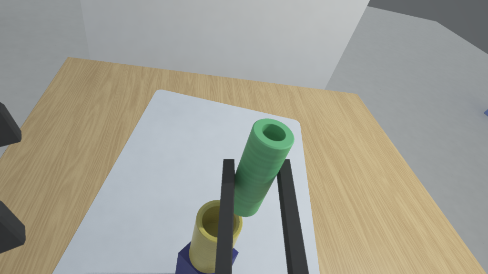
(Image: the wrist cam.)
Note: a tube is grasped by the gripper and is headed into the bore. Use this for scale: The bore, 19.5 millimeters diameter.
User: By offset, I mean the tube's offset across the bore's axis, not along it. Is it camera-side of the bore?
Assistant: No.
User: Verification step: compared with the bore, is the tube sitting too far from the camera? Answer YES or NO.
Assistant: YES
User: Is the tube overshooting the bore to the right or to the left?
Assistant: right
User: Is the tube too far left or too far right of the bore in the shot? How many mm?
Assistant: Right, 8.6 mm
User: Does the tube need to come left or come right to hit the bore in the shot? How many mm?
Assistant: Left, 8.6 mm
